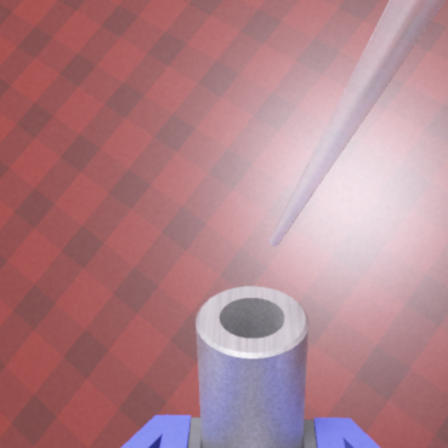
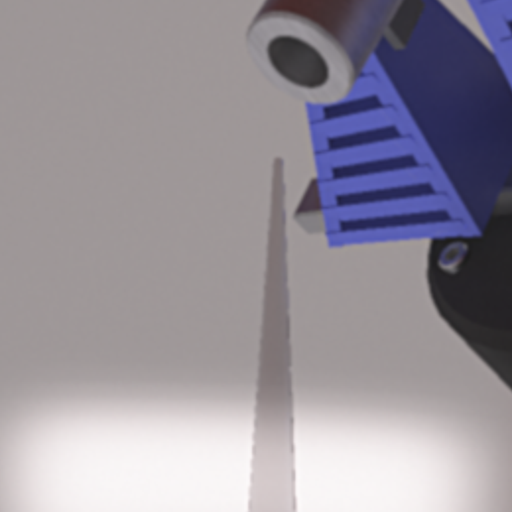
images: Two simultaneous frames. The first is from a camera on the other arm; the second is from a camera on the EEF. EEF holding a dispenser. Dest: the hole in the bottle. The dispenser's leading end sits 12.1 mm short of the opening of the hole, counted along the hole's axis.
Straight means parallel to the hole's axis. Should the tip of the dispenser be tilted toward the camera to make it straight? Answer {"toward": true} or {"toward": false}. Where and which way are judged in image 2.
{"toward": true}
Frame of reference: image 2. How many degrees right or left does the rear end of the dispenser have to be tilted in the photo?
23.5° left.
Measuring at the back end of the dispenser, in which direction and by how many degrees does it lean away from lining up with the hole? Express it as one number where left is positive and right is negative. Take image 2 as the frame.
-23.5°
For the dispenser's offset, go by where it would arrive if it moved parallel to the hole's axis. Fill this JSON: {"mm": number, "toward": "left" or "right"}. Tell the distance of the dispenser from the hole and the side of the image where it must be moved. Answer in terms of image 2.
{"mm": 3.6, "toward": "left"}
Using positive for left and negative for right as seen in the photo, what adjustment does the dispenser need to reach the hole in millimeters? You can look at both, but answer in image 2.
+3.6 mm
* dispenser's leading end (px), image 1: (273, 242)
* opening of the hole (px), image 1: (252, 317)
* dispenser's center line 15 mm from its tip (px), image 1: (335, 137)
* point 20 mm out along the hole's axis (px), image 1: (252, 163)
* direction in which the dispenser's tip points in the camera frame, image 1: [-0.32, 0.69, 0.65]
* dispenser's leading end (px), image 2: (278, 160)
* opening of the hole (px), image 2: (297, 62)
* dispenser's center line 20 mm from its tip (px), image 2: (275, 322)
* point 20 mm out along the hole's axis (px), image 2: (215, 201)
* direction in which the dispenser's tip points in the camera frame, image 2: [0.04, -0.93, 0.36]
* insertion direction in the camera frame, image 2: [0.46, -0.85, 0.26]
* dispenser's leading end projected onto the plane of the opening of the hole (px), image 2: (326, 77)
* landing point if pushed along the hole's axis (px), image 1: (272, 332)
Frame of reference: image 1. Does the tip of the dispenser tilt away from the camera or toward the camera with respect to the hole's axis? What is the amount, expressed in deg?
away, 15.6°
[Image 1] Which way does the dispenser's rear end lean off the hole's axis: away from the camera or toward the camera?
toward
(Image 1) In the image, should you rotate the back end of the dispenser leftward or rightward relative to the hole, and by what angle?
Leftward, 20.8°
